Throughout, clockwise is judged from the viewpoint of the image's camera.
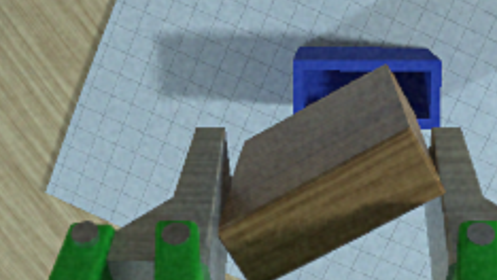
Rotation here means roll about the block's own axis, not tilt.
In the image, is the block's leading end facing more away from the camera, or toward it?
away
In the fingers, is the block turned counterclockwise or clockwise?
counterclockwise
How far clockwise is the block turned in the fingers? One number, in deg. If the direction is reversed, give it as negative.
-29
